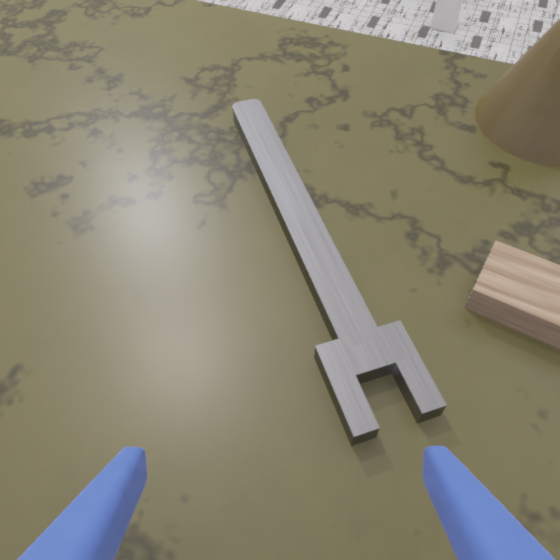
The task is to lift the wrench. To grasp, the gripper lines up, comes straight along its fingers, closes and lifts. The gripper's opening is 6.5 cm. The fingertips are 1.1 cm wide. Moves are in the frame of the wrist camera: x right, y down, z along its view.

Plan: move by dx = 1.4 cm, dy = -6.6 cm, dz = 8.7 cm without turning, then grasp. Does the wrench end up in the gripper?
No

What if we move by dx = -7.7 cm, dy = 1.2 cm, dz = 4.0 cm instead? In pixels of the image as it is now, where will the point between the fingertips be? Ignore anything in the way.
[35, 458]

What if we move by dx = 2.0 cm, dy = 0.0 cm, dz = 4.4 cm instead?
[344, 416]
